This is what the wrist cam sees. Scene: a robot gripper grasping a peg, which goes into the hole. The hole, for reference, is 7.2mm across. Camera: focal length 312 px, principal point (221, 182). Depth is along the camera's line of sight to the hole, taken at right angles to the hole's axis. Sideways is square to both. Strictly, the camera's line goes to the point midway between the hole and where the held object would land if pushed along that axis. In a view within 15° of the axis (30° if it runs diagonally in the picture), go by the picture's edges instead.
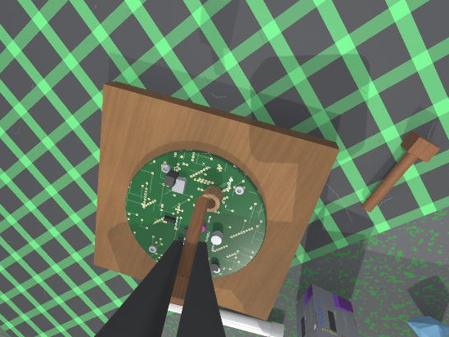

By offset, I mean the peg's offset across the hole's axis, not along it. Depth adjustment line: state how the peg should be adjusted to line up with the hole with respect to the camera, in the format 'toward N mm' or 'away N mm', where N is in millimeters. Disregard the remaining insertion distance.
away 12 mm
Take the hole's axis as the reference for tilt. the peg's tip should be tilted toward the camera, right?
no
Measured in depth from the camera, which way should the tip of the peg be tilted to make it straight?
Away from the camera
